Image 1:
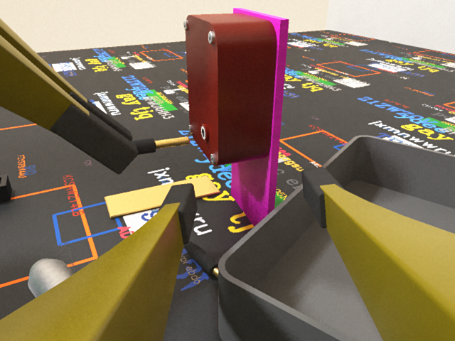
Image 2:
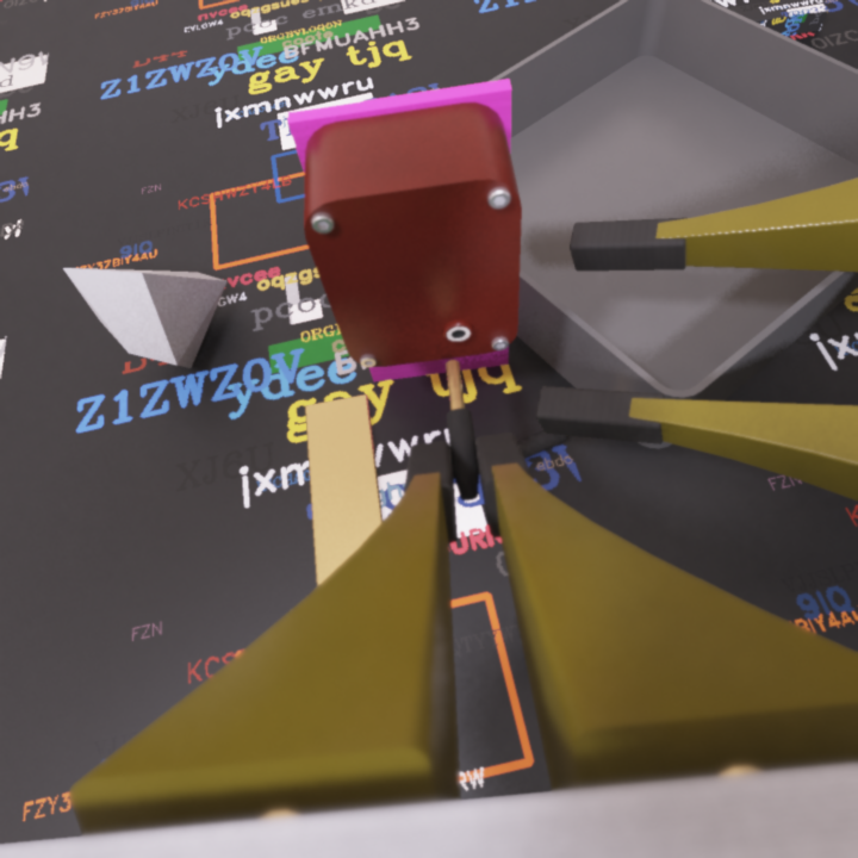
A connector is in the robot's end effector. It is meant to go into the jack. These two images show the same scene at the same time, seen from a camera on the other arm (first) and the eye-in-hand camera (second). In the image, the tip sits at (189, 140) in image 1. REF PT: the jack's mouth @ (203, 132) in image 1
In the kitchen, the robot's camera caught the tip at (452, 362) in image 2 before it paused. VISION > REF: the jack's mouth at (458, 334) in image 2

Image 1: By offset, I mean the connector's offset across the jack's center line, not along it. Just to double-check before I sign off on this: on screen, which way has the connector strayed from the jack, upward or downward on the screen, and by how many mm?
Downward, 2.7 mm
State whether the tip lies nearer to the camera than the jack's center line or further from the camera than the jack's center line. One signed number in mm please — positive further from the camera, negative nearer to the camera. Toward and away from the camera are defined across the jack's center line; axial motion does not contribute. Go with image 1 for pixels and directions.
4.3
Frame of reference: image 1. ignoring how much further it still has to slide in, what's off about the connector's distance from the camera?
it's too far
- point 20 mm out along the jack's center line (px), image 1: (164, 138)
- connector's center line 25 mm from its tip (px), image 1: (140, 147)
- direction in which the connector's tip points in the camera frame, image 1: [0.94, -0.16, 0.31]
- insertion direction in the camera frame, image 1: [0.94, -0.16, 0.31]
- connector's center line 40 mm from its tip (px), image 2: (467, 485)
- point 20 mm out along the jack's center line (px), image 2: (466, 390)
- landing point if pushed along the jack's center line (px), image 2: (450, 343)
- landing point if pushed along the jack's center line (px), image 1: (201, 138)
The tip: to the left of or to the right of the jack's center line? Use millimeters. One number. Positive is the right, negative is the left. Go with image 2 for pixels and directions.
-2.9
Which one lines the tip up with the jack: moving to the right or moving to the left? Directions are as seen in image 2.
right
